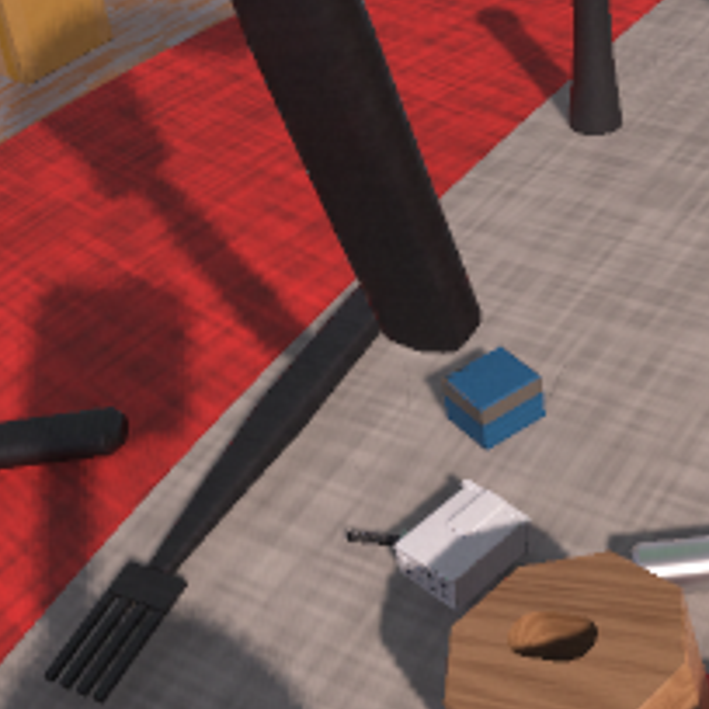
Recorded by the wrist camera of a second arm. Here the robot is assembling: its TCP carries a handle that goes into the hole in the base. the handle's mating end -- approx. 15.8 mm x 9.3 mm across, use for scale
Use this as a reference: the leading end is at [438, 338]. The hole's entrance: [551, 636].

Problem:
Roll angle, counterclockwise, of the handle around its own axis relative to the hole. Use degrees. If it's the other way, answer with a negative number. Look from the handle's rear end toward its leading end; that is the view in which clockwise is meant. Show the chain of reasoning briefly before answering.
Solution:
Across its leading end, its midline runs from [410, 336] to [467, 340]
Matched to the hole, that would run from [411, 335] to [466, 342]
So it's rolled about 3° counterclockwise
So: +3
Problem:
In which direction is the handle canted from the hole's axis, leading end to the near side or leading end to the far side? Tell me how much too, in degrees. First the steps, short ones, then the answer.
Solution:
If it were straight, the handle would be seen about 59° from end-on
It's seen about 46° from end-on
Its rear end leans 59 - 46 = 13° to the near side, so its leading end points to the far side
So: Far side, 13°
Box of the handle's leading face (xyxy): [409, 324, 468, 353]
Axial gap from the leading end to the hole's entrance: 67.4 mm
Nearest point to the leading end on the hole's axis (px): [437, 340]
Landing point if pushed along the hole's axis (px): [552, 634]
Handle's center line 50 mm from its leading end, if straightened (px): [327, 35]
